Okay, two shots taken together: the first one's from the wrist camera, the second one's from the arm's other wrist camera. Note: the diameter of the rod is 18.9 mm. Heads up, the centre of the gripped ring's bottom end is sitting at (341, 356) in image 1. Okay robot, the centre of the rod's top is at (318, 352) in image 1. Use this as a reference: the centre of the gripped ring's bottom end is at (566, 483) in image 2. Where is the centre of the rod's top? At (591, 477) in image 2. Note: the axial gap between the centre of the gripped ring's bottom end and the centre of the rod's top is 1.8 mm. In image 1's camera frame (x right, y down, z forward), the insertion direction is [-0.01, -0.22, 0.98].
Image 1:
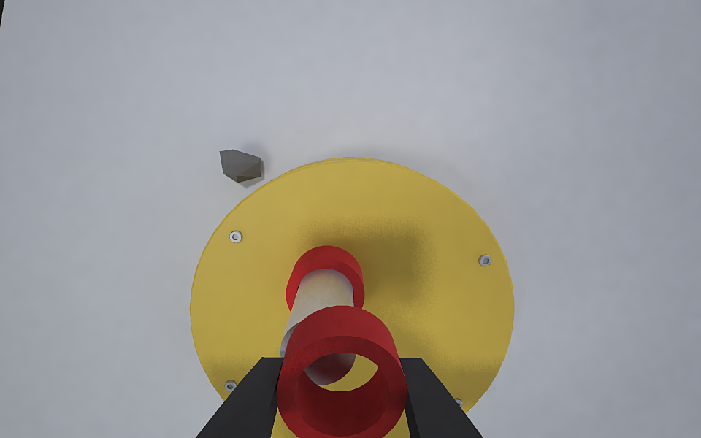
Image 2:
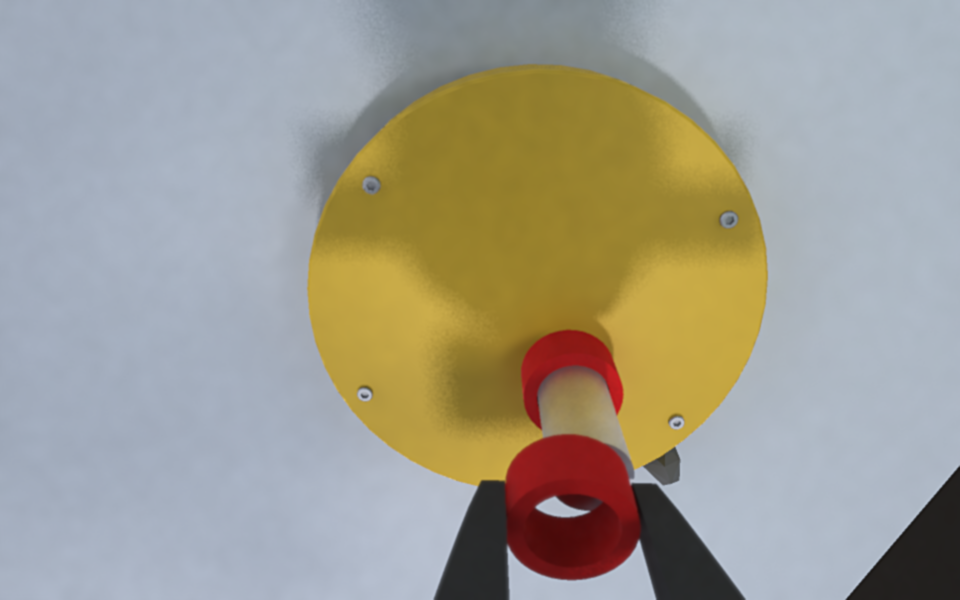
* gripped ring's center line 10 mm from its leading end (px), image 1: (341, 382)
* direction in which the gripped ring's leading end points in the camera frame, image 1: [-0.04, -0.19, 0.98]
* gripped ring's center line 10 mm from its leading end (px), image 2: (570, 516)
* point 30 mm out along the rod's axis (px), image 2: (616, 586)
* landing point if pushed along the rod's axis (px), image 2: (565, 477)
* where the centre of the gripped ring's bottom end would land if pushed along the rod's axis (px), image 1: (341, 351)
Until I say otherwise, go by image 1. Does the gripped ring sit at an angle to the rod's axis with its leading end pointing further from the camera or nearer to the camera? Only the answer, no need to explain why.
further
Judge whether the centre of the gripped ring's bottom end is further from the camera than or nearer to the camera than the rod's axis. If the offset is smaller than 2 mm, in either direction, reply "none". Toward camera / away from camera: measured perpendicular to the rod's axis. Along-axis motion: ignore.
none
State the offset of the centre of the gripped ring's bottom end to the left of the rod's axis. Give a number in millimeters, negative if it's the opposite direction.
-5.7
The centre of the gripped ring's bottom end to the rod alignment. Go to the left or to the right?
left
